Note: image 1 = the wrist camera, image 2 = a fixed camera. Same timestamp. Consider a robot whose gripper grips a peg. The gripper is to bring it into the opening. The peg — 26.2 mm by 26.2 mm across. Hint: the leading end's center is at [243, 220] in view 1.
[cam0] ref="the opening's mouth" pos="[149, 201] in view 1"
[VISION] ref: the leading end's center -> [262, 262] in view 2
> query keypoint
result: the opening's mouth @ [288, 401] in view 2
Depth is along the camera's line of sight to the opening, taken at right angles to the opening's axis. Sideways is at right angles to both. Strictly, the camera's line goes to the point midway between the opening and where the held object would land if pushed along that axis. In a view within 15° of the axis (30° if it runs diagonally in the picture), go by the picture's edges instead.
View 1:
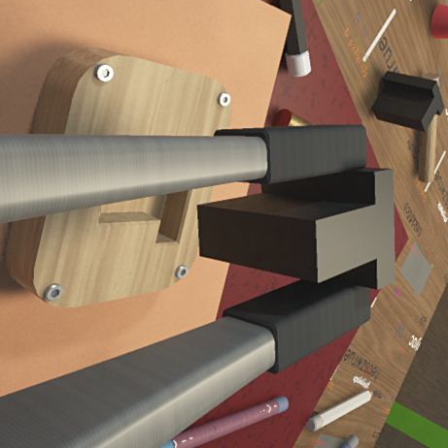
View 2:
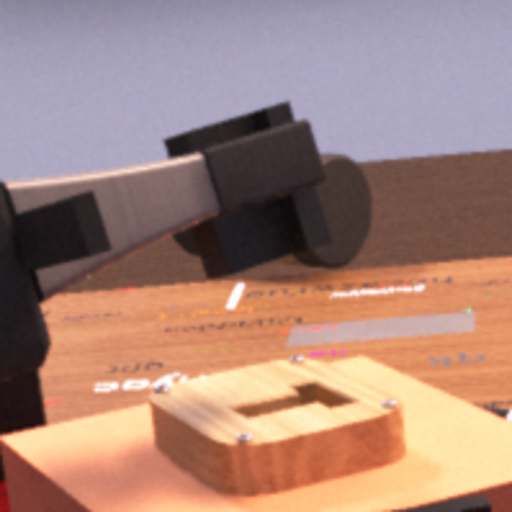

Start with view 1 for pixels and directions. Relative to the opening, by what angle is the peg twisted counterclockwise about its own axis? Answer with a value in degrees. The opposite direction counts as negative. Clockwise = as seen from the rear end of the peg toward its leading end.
+9
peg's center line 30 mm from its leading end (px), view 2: [226, 145]
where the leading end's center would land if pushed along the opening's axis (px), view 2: [278, 396]
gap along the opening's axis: 35 mm
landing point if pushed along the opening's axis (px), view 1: [153, 181]
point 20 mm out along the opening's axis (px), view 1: [198, 223]

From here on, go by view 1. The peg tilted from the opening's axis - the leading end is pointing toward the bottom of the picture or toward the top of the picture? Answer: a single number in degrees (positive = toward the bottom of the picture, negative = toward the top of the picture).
+9
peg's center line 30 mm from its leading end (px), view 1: [337, 234]

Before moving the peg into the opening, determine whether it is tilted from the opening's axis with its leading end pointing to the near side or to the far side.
far side
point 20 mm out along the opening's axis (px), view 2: [279, 324]
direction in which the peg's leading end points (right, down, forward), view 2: [0.29, 0.95, 0.14]

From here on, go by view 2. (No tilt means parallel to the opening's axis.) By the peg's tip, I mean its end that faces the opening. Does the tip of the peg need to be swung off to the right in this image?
No.

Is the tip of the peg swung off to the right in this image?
Yes.
